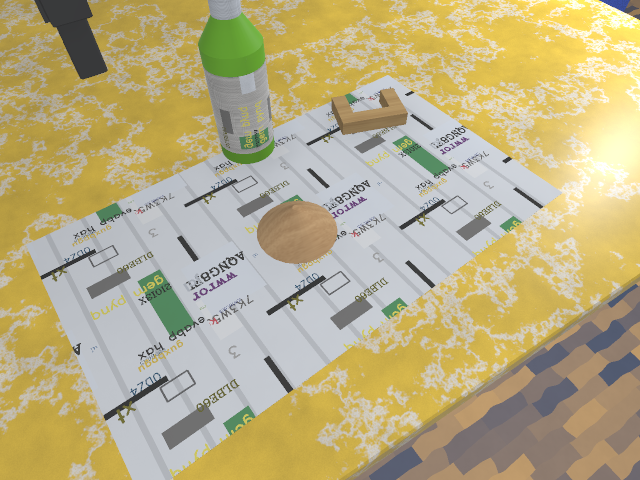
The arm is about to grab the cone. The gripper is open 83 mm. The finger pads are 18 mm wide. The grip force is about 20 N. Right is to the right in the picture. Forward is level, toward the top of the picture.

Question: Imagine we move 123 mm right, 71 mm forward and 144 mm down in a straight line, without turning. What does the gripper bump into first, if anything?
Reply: The bottle
